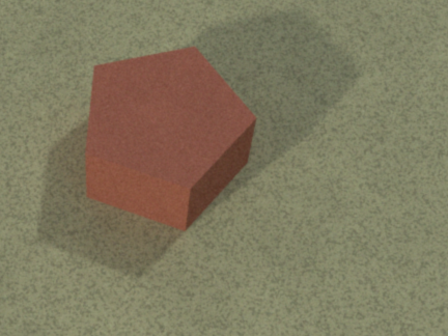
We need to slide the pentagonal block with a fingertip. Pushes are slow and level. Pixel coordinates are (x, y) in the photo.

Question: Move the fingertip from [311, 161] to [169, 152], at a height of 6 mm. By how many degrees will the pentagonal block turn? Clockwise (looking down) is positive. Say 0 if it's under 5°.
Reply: 0
